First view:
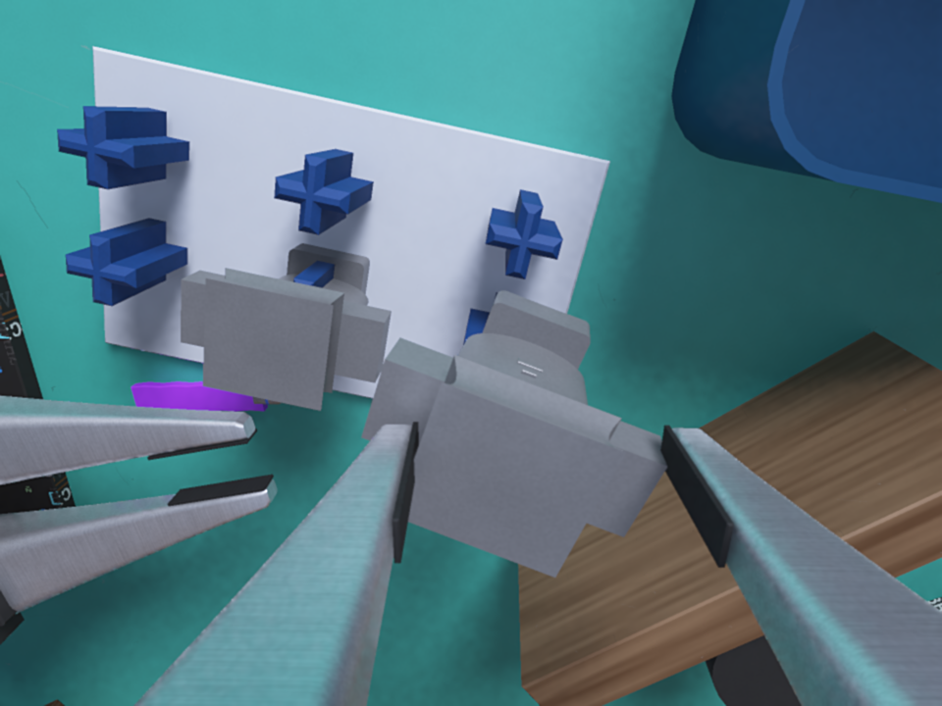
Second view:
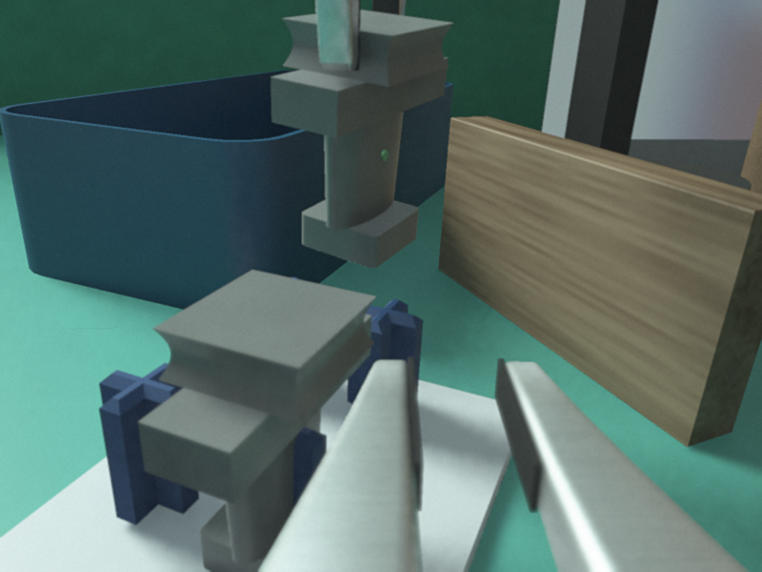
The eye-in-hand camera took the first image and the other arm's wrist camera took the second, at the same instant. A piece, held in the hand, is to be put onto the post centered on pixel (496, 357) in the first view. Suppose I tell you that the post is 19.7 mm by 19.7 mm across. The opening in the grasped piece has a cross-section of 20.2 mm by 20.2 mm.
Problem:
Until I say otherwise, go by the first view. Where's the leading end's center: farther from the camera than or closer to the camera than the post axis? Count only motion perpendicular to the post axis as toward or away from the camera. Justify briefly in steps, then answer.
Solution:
The first view: leading end at [528, 347], post at [496, 357]
The second view: leading end at [360, 241], post at [386, 310]
Let g be the gap along the axis, d the offset away from the first view's camera, and s the offset to the right in the first view
s ≈ 8.4 mm
In the first view it looks -3.0 mm out along the axis: 0.38 g + 0.92 d - 0.06 s = -3.0
In the second view it looks 18.6 mm out along the axis: 0.9 g - 0.06 d + 0.43 s = 18.6
Solving: g = 16.0 mm, d = -9.3 mm
Answer: closer
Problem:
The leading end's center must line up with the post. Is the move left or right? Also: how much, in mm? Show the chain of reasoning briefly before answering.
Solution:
Leading end at [528, 347], post at [496, 357]
Gap along the axis ≈ 16.0 mm
Pushed straight on, it lands at [526, 325]
Its miss has a component of 30.1 px right
Scale that way ≈ 3.6 px/mm
Offset = 30.1 / 3.6 = 8.4 mm
Answer: left, 8.4 mm
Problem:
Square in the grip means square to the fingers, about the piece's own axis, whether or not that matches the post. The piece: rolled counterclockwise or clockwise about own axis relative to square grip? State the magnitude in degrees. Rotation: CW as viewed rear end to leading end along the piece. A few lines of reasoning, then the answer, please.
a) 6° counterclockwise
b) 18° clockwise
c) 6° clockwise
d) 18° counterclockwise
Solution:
Across its leading end, its midline runs from [483, 330] to [572, 364]
Square in the fingers, that would run from [480, 343] to [576, 350]
So it's rolled about 18° clockwise
Answer: b
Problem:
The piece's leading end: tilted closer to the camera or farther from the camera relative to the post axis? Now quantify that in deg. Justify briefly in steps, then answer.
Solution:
Leading end at [528, 347]
50 mm back along its center line: [506, 462]
If it were straight, that would be at [537, 453]
The difference has a component of 9.3 px farther from the camera
At about 5.0 px/mm, that's 9.3 / 5.0 = 1.9 mm
Its rear end leans asin(1.9 / 50) = 2° that way, so its leading end points closer to the camera
Answer: closer, 2°
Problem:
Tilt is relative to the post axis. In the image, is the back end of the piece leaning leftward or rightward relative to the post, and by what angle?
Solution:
Leftward, 6°
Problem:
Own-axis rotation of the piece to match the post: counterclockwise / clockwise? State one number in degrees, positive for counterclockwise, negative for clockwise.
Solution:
7
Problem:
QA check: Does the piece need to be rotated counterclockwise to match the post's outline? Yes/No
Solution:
Yes
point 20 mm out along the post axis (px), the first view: [495, 388]
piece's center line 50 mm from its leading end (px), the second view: [369, 51]
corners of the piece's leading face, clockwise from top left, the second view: [299, 244], [347, 216], [418, 238], [374, 270]
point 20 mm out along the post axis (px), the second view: [389, 240]
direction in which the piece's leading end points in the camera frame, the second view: [-0.06, 0.86, 0.50]
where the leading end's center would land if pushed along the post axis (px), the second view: [358, 294]
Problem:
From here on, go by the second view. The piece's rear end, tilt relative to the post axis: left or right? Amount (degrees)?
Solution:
right, 1°
